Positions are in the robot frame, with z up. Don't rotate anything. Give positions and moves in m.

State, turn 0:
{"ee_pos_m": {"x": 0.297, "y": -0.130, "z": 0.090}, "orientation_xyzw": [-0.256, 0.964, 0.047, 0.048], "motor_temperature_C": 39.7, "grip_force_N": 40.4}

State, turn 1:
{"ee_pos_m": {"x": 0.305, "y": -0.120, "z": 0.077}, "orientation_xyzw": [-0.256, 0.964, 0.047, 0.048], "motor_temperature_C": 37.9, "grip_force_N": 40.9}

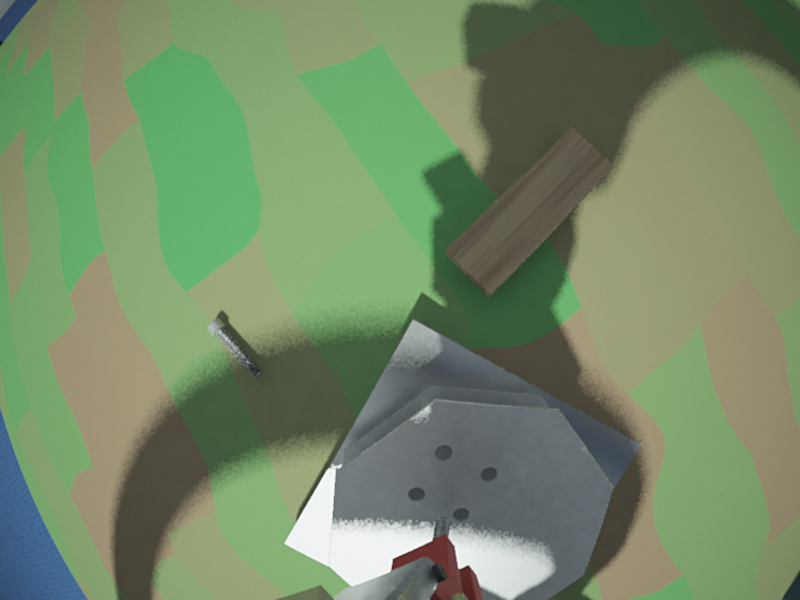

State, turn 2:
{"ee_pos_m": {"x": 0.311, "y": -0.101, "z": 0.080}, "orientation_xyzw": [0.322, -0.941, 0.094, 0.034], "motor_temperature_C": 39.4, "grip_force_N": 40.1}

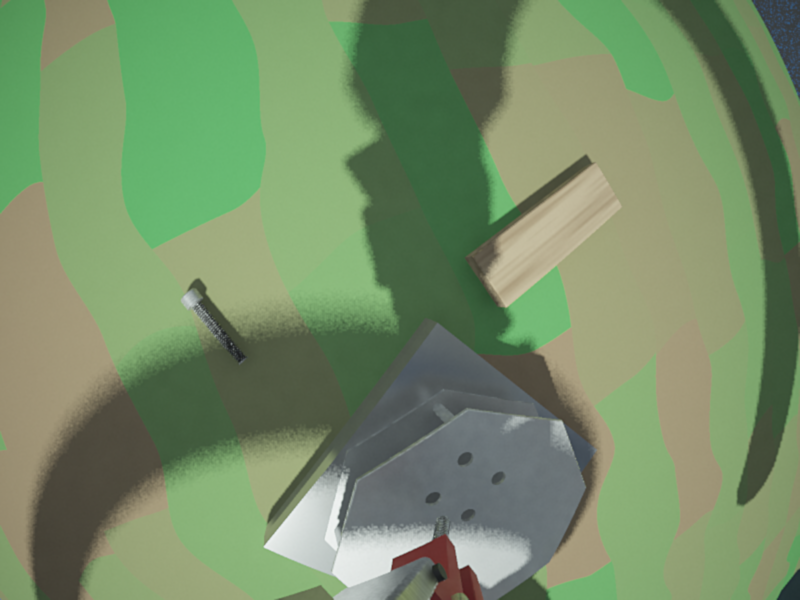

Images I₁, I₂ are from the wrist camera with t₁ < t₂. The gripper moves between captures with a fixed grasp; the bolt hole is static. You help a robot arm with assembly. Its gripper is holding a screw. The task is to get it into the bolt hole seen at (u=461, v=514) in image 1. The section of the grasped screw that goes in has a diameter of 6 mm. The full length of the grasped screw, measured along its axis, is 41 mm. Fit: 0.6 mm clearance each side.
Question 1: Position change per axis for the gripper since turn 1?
{"x": 0.006, "y": 0.019, "z": 0.003}
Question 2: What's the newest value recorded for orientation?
[0.322, -0.941, 0.094, 0.034]
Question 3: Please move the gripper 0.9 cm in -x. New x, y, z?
{"x": 0.302, "y": -0.101, "z": 0.080}
